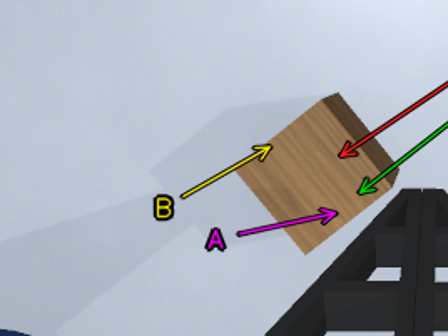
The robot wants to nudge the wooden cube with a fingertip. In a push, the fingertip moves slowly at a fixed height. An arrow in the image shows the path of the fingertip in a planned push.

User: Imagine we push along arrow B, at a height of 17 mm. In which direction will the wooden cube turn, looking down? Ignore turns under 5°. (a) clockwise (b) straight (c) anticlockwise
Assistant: a
